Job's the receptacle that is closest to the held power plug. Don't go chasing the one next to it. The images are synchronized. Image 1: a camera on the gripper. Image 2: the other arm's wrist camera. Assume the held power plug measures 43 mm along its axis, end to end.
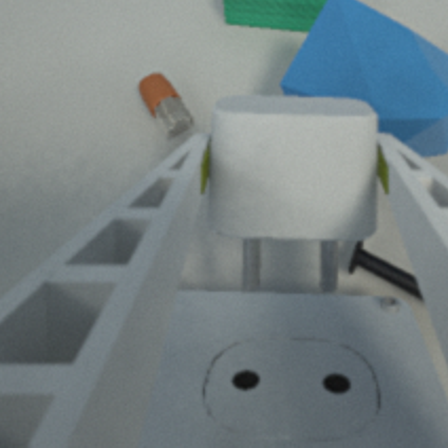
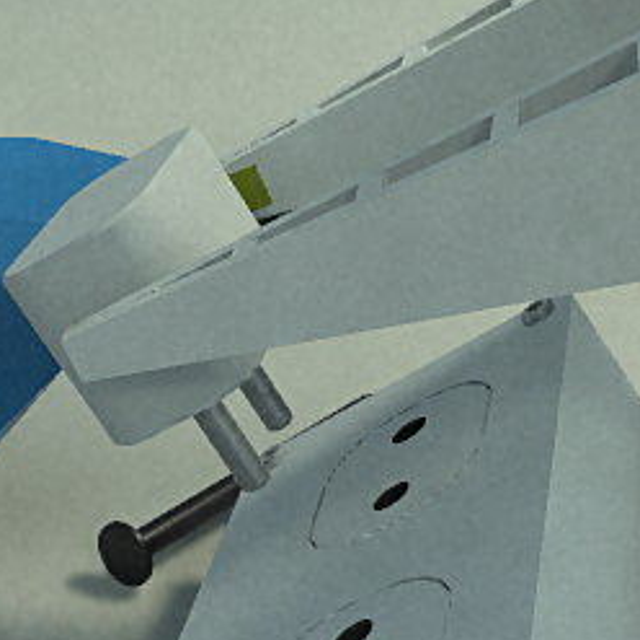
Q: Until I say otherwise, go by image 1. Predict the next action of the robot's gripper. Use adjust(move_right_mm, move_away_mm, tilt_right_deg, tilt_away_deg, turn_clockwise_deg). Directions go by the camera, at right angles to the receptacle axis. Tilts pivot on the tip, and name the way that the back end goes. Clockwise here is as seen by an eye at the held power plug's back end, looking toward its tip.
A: adjust(0.4, -15.1, -1, 3, 2)
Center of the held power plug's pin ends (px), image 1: (289, 287)
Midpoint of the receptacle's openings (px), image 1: (291, 381)
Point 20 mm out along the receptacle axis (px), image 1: (291, 275)
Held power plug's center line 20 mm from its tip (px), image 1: (291, 200)
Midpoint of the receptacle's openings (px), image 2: (400, 462)
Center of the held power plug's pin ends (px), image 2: (270, 454)
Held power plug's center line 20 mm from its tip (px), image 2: (194, 338)
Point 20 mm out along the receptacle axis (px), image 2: (319, 350)
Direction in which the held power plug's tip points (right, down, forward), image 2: [0.53, 0.79, 0.30]
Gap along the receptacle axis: 1.05 cm
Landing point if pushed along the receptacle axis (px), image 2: (313, 510)
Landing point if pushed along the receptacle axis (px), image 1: (289, 336)
